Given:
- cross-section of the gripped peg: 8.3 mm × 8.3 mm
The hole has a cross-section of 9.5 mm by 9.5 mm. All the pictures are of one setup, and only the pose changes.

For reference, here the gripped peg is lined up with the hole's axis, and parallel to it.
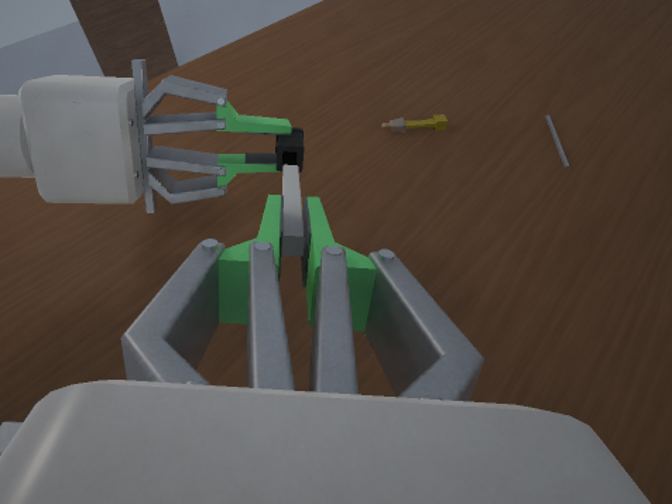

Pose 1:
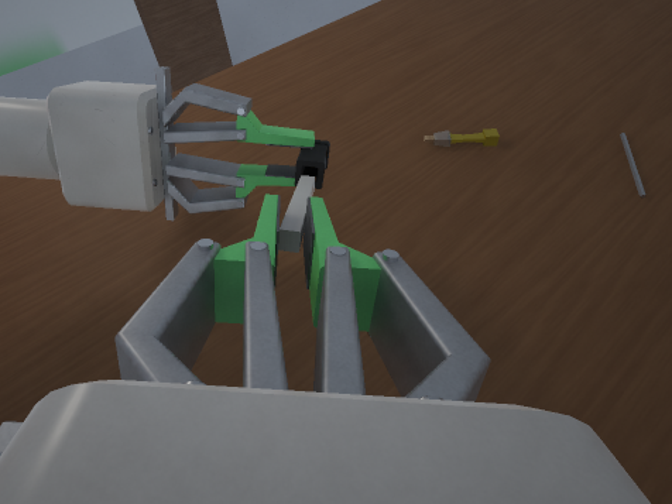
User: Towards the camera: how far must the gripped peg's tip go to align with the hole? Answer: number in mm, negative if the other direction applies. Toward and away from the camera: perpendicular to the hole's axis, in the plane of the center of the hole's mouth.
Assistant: 2.0
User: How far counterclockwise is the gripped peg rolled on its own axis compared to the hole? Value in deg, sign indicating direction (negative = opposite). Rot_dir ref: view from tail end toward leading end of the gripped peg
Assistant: 0
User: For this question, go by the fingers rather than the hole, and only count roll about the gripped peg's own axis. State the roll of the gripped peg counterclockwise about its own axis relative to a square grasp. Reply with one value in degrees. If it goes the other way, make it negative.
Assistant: -1
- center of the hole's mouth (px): (309, 174)
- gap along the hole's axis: 8.6 mm

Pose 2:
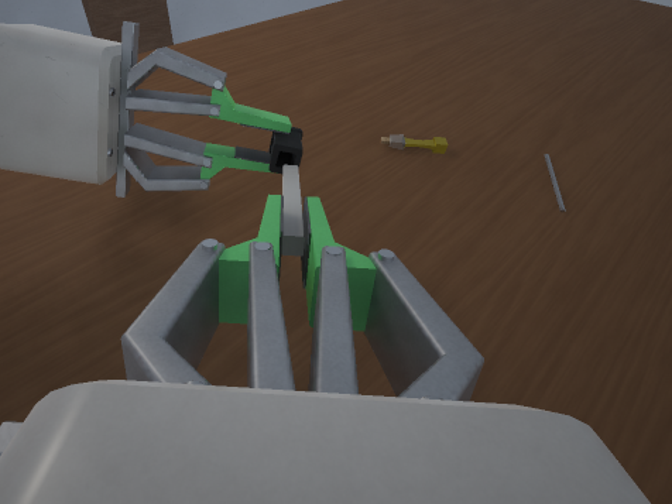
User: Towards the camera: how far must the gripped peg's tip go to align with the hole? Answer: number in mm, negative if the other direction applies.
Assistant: 6.4
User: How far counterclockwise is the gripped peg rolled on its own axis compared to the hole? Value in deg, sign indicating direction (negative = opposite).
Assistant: 9
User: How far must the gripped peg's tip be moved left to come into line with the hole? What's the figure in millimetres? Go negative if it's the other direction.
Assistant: 2.5
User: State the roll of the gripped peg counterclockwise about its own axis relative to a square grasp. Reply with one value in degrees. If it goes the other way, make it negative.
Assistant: 0
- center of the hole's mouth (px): (285, 160)
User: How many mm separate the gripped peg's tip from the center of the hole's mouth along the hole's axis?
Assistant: Hard to tell from this far: about 0 to 17 mm. A closer look would help.

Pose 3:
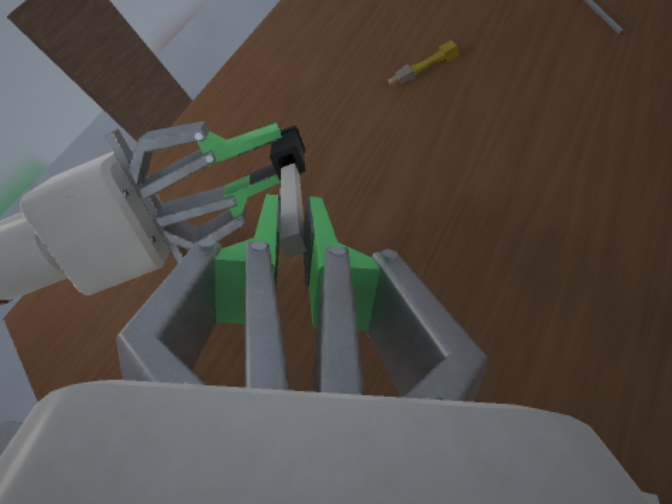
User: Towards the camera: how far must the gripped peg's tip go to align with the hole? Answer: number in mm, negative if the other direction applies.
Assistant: 3.5
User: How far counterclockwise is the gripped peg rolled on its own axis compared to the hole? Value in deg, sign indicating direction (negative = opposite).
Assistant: 1
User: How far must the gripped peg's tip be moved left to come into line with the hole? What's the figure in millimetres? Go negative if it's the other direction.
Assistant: 1.4
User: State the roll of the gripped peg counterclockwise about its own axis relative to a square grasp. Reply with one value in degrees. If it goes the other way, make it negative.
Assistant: 25
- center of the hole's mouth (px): (287, 163)
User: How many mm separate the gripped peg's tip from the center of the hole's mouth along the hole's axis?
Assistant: Hard to tell from this far: about 0 to 20 mm. A closer look would help.

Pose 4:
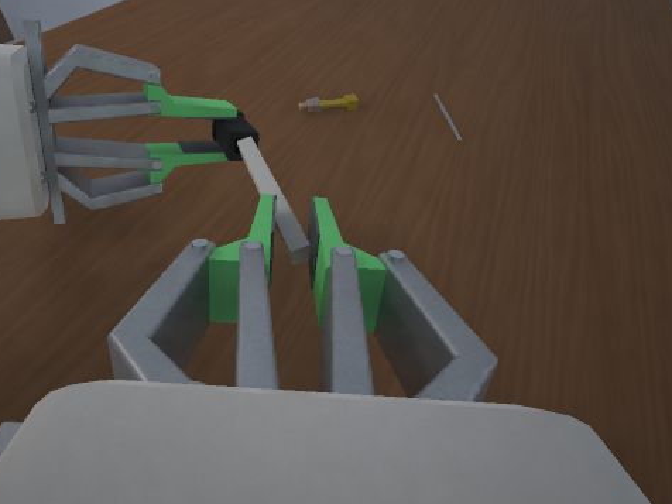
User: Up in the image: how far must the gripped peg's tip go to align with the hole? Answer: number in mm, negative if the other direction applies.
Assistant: -2.7
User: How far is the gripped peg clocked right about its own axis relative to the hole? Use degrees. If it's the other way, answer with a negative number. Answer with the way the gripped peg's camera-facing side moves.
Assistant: -22
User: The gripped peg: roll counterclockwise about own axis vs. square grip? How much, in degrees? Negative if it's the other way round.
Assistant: 14
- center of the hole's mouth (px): (243, 146)
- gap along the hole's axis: 5.2 mm

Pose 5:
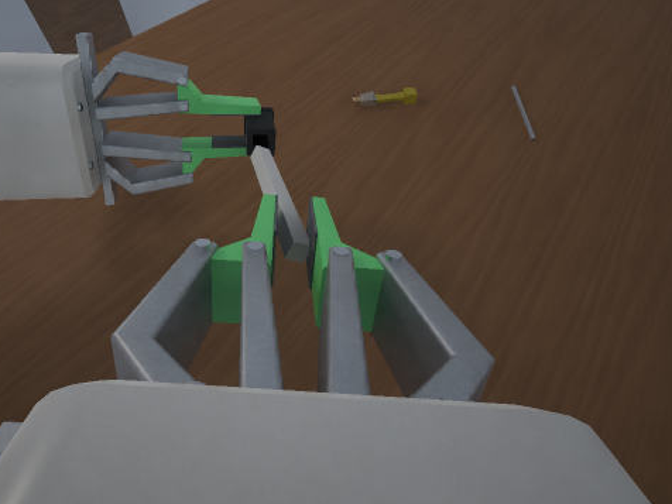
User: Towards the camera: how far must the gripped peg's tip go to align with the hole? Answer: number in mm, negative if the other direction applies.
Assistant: 1.0
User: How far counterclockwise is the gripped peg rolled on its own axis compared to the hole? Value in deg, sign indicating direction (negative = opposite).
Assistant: -23
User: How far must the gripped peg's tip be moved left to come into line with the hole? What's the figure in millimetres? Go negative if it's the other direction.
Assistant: -1.3
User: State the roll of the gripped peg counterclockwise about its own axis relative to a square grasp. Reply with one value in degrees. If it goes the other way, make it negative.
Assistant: -24
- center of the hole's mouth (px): (261, 142)
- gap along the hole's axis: 14.7 mm

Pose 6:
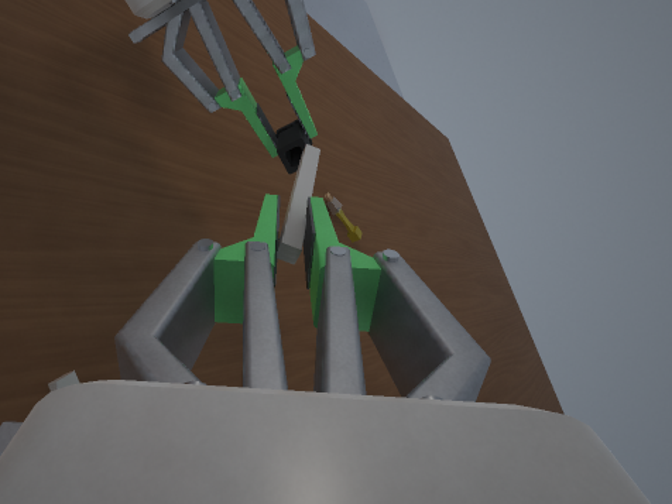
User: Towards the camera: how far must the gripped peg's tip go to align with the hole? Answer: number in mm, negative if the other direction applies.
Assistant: -3.2
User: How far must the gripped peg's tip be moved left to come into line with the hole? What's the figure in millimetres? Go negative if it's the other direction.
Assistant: 8.8
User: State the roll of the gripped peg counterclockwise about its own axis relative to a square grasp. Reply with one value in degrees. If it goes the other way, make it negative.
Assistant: -16
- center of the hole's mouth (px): (295, 156)
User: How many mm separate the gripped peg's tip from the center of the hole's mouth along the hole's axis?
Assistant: Hard to tell from this far: about 1 to 23 mm. A closer look would help.

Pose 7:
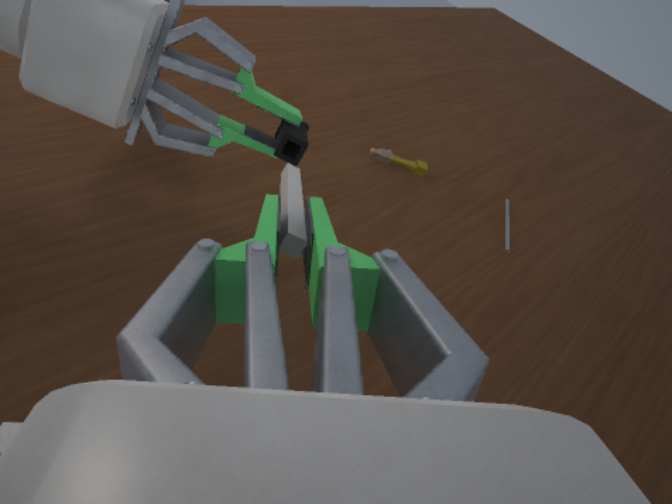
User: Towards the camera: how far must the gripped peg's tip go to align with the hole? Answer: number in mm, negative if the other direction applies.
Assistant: 4.8
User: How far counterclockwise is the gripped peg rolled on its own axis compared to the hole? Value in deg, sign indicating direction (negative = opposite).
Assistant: -2
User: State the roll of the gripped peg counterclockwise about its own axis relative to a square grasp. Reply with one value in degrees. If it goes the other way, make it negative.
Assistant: -25
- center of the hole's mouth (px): (291, 149)
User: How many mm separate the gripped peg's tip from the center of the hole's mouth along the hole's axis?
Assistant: Hard to tell from this far: about 18 to 42 mm. A closer look would help.
